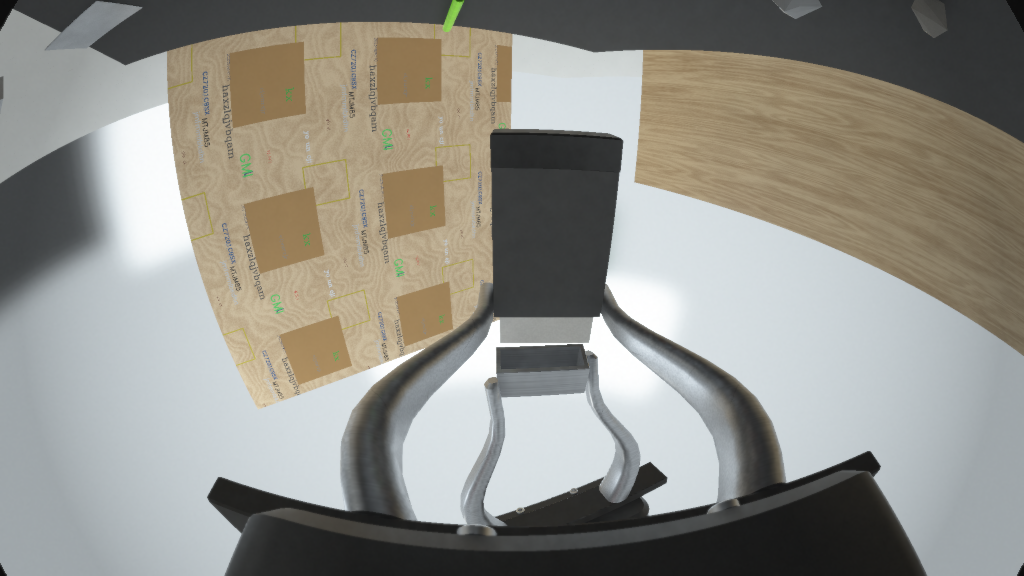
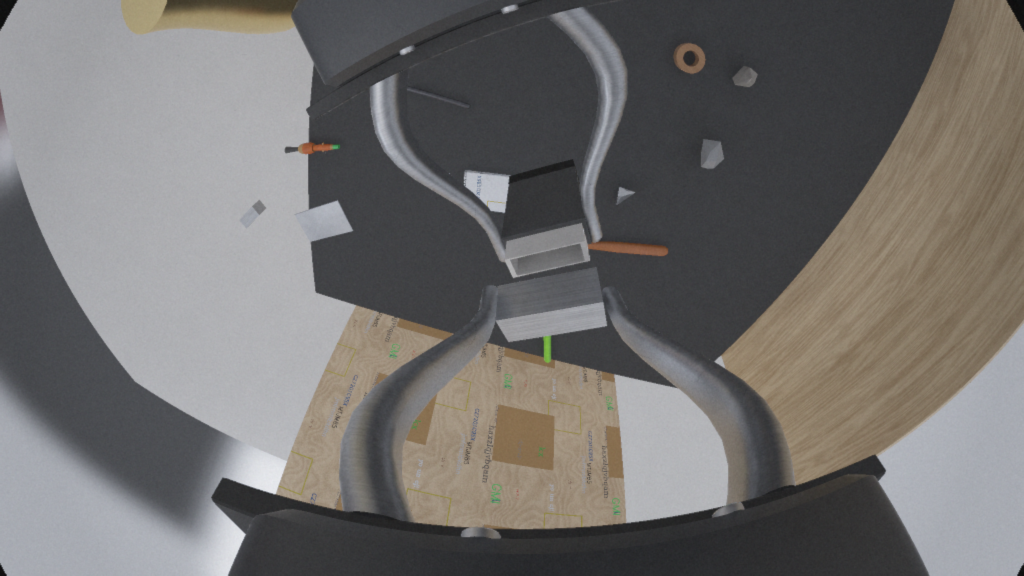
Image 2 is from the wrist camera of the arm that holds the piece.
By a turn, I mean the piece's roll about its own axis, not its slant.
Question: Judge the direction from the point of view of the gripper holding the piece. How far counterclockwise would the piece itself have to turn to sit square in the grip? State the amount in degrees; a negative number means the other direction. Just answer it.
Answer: -17.1
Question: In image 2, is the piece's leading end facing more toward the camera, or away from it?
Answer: Away
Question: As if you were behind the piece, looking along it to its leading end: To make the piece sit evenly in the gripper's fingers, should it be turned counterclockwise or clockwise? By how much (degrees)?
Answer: 17.1° clockwise
